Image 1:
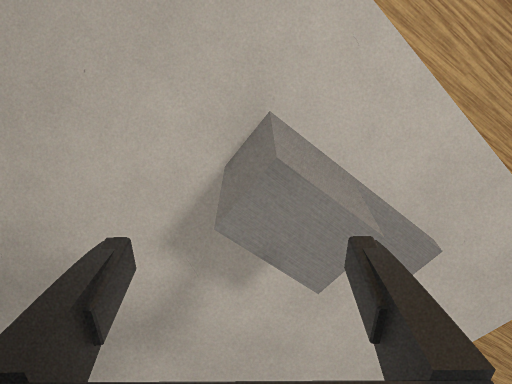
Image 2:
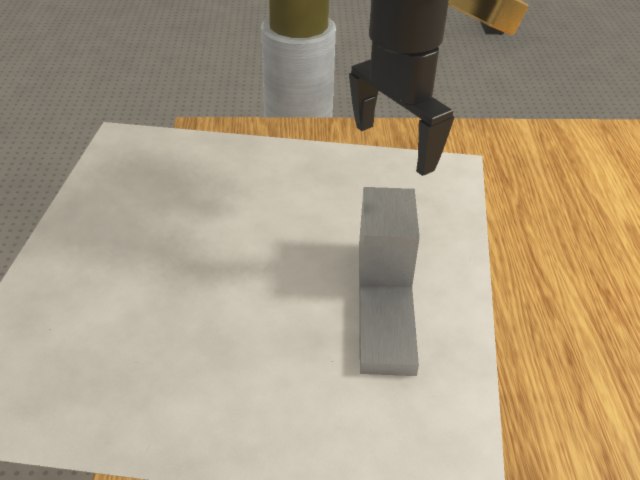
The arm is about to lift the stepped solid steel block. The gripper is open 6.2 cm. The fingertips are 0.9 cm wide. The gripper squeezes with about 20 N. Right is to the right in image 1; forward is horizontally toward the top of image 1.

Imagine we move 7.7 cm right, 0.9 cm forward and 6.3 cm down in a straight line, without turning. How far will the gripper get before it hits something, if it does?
About 5.8 cm
